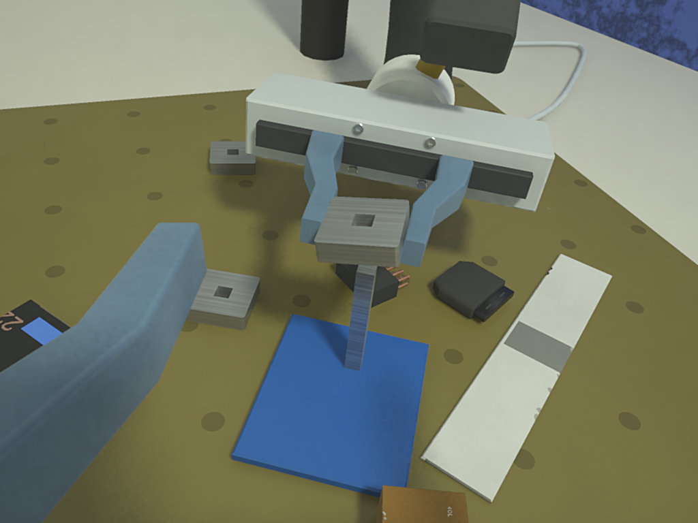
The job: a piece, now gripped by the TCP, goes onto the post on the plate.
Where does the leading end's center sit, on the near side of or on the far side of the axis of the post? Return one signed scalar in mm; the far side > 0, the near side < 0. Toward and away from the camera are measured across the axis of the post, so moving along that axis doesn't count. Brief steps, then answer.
Leading end at (364, 240), post at (367, 268)
Gap along the axis ≈ 14.4 mm
Pushed straight on, it lands at (361, 269)
Its miss has a component of 2.2 px to the near side
Scale that way ≈ 1.66 px/mm
Offset = 2.2 / 1.66 = 1.3 mm
=> -1.3
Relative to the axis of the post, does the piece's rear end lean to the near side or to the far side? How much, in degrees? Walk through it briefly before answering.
If it were straight, the piece would be seen about 53° from end-on
It's seen about 54° from end-on
Its rear end leans 54 - 53 = 1° to the far side, so its leading end points to the near side
=> 1° to the far side
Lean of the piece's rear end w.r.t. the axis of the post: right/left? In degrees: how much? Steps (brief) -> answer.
Leading end at (364, 240)
10 mm back along its center line: (363, 217)
If it were straight, that would be at (367, 218)
The difference has a component of 4.6 px left
At about 2.78 px/mm, that's 4.6 / 2.78 = 1.7 mm
Its rear end leans asin(1.7 / 10) = 10° that way, so its leading end points right
=> 10° left
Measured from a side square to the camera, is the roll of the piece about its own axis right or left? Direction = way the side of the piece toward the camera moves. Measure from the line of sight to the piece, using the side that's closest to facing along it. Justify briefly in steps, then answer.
Across its leading end, its midline runs from (326, 237) to (404, 242)
Square to the camera, that would run from (325, 243) to (404, 237)
So it's rolled about 13° left
=> Left
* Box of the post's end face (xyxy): [356, 260, 377, 275]
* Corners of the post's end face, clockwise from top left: (360, 260), (377, 264), (374, 275), (356, 271)
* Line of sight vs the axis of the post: 50°
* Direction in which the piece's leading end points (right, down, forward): [0.08, 0.78, 0.62]
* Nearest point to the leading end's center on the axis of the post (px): (371, 238)
